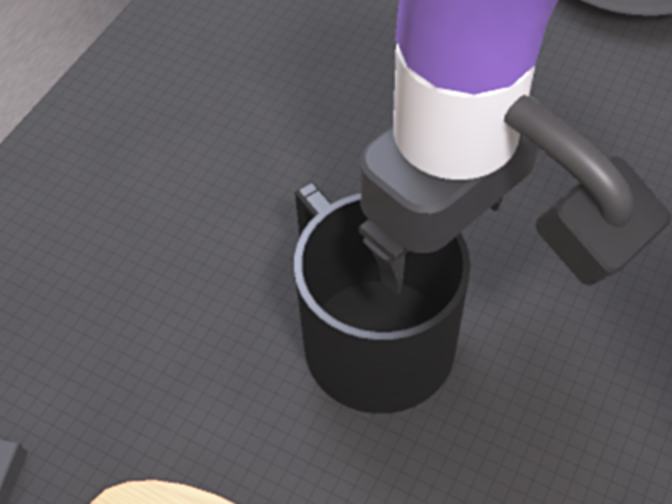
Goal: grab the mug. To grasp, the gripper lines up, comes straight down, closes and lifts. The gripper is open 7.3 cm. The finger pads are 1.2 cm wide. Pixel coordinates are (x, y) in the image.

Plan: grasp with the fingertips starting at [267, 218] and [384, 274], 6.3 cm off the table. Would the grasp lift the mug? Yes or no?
Yes
